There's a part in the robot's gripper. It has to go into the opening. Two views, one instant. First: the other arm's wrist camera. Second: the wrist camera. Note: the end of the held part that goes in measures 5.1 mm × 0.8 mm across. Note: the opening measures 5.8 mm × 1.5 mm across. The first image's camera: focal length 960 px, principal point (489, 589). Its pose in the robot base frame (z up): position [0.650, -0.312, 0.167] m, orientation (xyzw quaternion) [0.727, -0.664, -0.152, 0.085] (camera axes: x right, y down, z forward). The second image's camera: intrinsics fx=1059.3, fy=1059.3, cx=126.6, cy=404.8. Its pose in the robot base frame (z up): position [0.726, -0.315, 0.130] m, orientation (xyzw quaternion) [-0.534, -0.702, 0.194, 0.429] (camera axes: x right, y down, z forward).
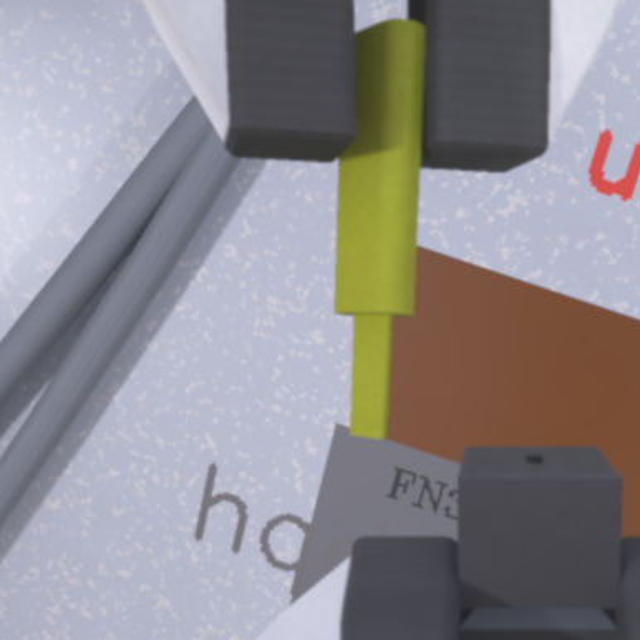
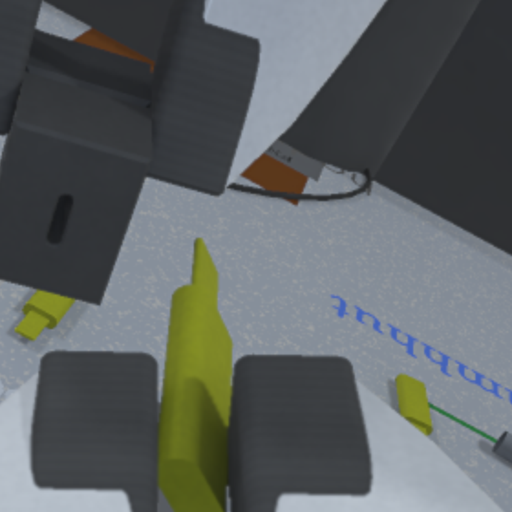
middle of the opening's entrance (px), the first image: (535, 458)
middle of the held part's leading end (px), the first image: (368, 437)
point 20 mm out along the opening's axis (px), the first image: (538, 214)
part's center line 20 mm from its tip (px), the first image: (377, 188)
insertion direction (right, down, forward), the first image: [0.00, 0.96, 0.27]
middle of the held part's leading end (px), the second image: (206, 257)
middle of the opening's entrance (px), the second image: (59, 220)
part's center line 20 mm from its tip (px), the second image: (197, 396)
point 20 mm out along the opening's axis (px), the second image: (45, 346)
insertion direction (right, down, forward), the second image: [0.01, -0.65, 0.76]
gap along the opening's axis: 2 mm
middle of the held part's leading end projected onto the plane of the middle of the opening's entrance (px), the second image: (205, 245)
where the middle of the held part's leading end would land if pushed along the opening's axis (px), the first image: (368, 461)

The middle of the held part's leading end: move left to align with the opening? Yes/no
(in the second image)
yes

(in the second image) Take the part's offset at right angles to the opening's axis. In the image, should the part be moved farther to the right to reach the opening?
No

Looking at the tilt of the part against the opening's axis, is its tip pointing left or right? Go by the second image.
right

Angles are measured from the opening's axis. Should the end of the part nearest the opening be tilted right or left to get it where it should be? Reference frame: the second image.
left

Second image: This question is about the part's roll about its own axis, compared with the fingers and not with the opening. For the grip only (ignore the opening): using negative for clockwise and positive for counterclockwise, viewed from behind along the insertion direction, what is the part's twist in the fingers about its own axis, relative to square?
24°

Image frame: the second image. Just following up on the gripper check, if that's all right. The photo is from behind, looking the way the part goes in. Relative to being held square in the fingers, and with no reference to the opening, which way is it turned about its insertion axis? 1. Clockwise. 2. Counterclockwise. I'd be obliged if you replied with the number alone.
2

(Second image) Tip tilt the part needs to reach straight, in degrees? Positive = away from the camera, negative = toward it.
+3°

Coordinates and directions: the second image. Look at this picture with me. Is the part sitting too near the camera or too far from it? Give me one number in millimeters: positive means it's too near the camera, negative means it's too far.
-3 mm

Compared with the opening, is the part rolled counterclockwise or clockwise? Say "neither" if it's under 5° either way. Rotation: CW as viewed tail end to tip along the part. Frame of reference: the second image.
counterclockwise

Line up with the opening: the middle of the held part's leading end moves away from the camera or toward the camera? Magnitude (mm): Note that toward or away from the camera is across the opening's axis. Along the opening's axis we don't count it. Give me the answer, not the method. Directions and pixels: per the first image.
1 mm away

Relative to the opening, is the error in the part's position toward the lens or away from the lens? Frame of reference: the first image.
Toward the lens

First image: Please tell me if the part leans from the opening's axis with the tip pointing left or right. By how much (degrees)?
4° left

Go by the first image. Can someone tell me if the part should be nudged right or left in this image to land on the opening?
It should be nudged right.

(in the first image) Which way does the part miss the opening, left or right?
left
